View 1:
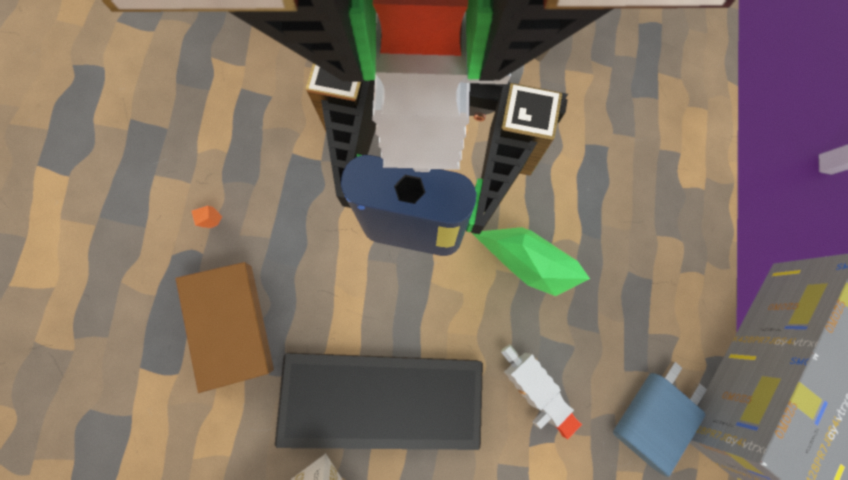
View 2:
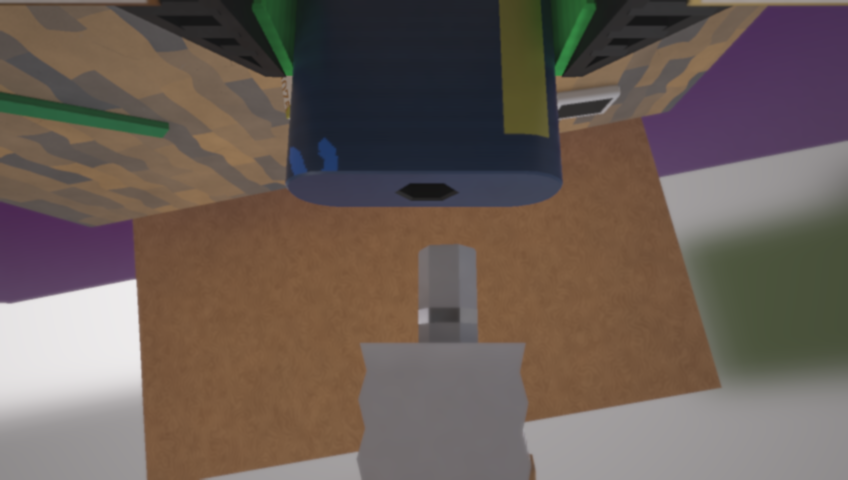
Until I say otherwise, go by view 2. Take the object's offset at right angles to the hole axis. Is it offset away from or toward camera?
Toward
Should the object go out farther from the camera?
Yes
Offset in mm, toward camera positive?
5 mm
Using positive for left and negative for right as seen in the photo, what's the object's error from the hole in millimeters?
-3 mm
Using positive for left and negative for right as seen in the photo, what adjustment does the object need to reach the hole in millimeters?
+3 mm
